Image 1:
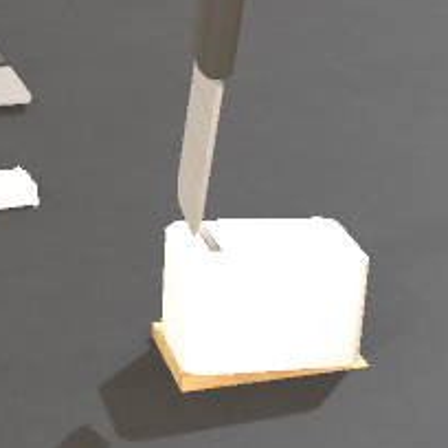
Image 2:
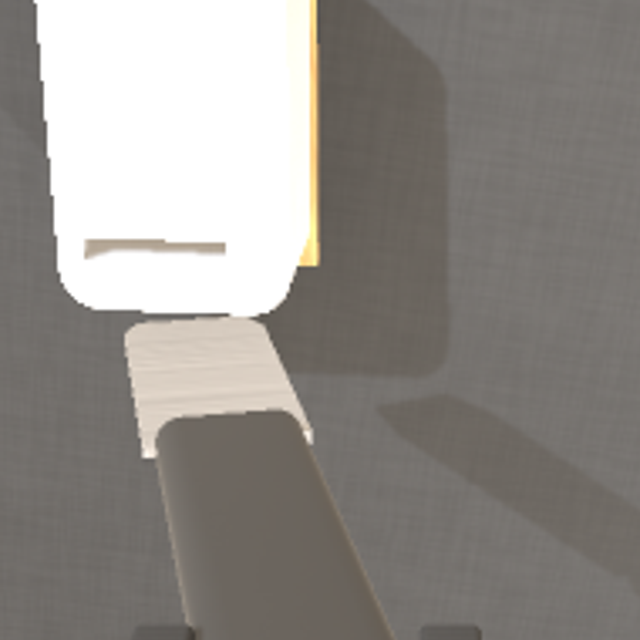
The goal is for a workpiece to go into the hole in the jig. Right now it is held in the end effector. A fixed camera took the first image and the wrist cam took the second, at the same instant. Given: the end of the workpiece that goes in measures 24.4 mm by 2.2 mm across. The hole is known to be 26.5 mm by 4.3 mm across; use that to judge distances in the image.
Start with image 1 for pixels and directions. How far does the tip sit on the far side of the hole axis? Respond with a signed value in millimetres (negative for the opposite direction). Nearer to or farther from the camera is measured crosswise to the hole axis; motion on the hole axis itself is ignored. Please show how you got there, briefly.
Image 1: tip at [186, 218], hole at [208, 238]
Image 2: tip at [190, 322], hole at [154, 250]
Let g be the gap along the axis, d the offset away from image 1's camera, and s the offset to the right in image 1
s ≈ -7.5 mm
In image 1 it looks 5.9 mm out along the axis: 0.93 g + 0.37 d = 5.9
In image 2 it looks 12.5 mm across the axis (right is positive): -0.93 d - 0.38 s = 12.5
Solving: g = 10.5 mm, d = -10.4 mm
Final answer: -10.4
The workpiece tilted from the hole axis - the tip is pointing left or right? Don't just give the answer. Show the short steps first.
Tip at [186, 218]
50 mm back along its center line: [206, 91]
If it were straight, that would be at [194, 74]
The difference has a component of 13.1 px right
At about 3.17 px/mm, that's 13.1 / 3.17 = 4.1 mm
Its rear end leans asin(4.1 / 50) = 5° that way, so its tip points left
Final answer: left
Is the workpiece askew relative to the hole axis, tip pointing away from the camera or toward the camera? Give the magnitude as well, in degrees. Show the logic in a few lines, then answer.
If it were straight, the workpiece would be seen about 69° from end-on
It's seen about 55° from end-on
Its rear end leans 69 - 55 = 14° toward the camera, so its tip points away from the camera
Final answer: away, 14°
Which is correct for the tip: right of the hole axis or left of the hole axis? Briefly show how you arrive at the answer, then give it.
Tip at [186, 218], hole at [208, 238]
Gap along the axis ≈ 10.5 mm
Pushed straight in, it lands at [185, 247]
Its miss has a component of 22.0 px left
Scale that way ≈ 2.95 px/mm
Offset = 22.0 / 2.95 = 7.5 mm
Final answer: left
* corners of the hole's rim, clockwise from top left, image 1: [192, 224], [204, 224], [223, 252], [211, 252]
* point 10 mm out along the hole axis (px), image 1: [209, 211]
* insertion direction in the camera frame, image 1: [-0.13, 0.89, 0.43]
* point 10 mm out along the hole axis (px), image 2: [143, 265]
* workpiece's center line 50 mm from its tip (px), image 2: [221, 420]
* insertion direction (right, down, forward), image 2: [0.04, -0.47, 0.88]
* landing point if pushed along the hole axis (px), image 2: [200, 304]
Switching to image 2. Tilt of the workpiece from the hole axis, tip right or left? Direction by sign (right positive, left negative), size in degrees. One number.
-15
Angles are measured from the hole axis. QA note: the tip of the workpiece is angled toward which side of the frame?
Left
